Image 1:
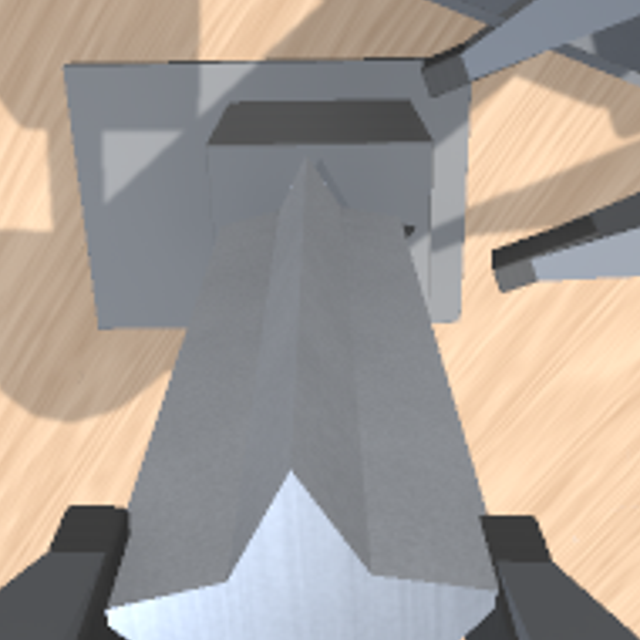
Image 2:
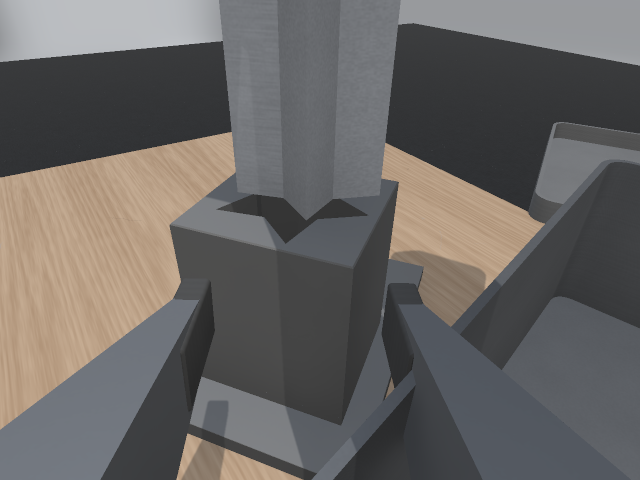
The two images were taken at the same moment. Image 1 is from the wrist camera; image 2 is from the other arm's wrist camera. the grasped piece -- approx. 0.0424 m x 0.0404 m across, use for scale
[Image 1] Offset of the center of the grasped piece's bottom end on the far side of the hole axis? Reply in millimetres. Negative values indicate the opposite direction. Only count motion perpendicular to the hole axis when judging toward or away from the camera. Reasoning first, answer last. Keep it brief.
Image 1: leading end at (312, 249), hole at (322, 259)
Image 2: leading end at (309, 183), hole at (294, 200)
Let g be the gap along the axis, d the offset away from image 1's camera, and s the offset to the right in image 1
s ≈ -2.4 mm
In image 1 it looks -2.3 mm out along the axis: 0.29 g + 0.96 d + 0.02 s = -2.3
In image 2 it looks 5.2 mm out along the axis: 0.88 g + 0.2 d - 0.43 s = 5.2
Solving: g = 5.7 mm, d = -4.1 mm
Answer: -4.1

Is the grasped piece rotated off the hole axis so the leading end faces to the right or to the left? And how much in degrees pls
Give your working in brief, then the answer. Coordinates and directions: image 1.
Leading end at (312, 249)
50 mm back along its center line: (311, 323)
If it were straight, that would be at (311, 323)
The difference has a component of 0.0 px to the left
At about 5.15 px/mm, that's 0.0 / 5.15 = 0.0 mm
Its back end leans asin(0.0 / 50) = 0° that way
Answer: 0°

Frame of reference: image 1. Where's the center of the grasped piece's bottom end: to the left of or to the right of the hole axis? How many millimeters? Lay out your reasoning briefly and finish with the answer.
Leading end at (312, 249), hole at (322, 259)
Gap along the axis ≈ 5.7 mm
Pushed straight in, it lands at (312, 243)
Its miss has a component of 9.8 px to the left
Scale that way ≈ 4.05 px/mm
Offset = 9.8 / 4.05 = 2.4 mm
Answer: left, 2.4 mm

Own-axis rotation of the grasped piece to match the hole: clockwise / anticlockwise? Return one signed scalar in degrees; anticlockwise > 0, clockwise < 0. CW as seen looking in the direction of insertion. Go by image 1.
-2
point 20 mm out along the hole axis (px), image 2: (293, 139)
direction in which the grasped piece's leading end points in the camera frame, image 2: [-0.01, 0.82, 0.57]
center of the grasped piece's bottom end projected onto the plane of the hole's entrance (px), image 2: (309, 199)
